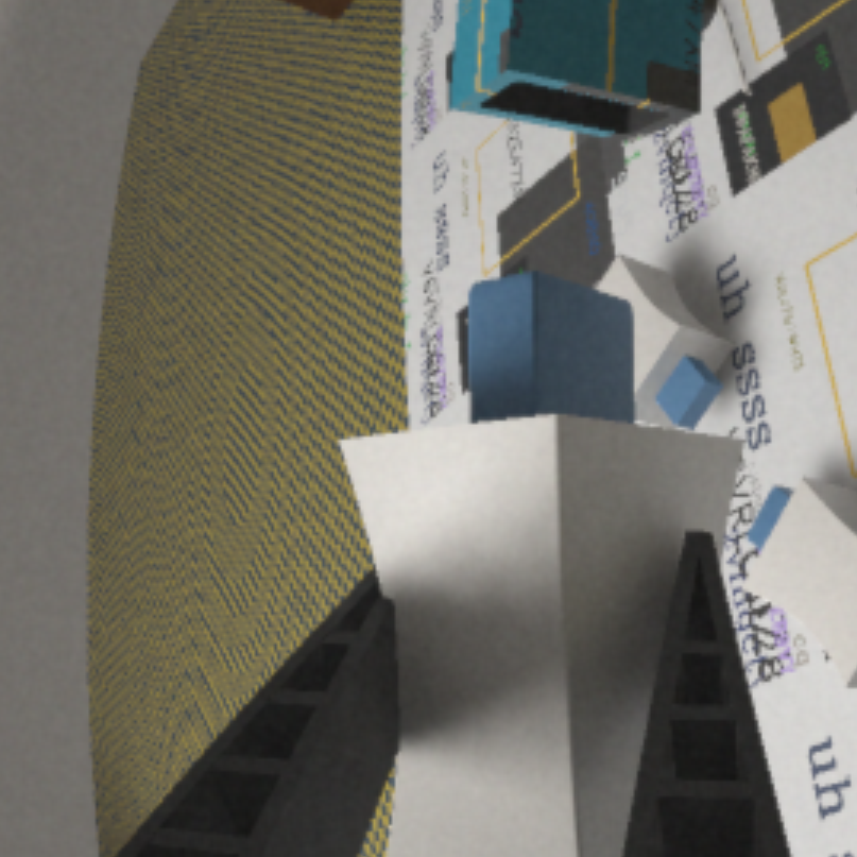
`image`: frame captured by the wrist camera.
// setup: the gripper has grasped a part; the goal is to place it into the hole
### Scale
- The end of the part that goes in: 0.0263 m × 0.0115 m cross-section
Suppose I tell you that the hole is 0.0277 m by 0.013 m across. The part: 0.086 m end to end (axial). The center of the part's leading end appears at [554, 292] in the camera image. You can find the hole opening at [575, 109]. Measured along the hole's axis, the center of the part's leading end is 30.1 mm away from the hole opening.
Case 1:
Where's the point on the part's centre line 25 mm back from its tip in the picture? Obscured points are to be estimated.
[557, 466]
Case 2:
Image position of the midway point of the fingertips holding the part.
[562, 578]
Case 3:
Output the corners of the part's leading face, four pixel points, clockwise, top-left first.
[471, 283], [536, 270], [631, 301], [570, 310]
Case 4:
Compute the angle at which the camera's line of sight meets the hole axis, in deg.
70
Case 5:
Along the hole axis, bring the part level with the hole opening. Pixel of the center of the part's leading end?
[561, 95]
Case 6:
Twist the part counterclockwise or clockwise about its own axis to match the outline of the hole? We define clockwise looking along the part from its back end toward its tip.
Counterclockwise
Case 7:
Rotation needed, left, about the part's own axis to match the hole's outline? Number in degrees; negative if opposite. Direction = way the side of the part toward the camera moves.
26
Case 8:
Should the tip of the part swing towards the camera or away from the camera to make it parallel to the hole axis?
Towards
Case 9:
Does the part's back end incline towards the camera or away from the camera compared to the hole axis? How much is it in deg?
2° towards
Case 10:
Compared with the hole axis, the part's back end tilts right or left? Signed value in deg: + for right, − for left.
1
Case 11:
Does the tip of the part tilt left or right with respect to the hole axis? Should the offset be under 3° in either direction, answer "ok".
ok
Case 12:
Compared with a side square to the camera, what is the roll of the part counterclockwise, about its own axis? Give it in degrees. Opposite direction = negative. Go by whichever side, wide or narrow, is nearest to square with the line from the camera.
34
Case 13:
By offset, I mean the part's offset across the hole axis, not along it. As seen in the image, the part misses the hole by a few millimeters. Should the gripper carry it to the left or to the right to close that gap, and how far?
To the right, 2 mm
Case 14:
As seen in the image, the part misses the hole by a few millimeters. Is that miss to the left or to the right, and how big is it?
To the left, 2 mm
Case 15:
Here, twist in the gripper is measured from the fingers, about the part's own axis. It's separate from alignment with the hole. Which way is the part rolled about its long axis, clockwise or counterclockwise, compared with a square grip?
Counterclockwise
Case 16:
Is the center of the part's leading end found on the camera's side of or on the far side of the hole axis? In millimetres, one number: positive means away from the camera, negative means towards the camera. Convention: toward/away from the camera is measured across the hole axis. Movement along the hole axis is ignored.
-6
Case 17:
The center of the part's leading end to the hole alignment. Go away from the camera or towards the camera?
Away
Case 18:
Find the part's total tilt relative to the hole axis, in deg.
3
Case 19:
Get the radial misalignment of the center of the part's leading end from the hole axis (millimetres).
7
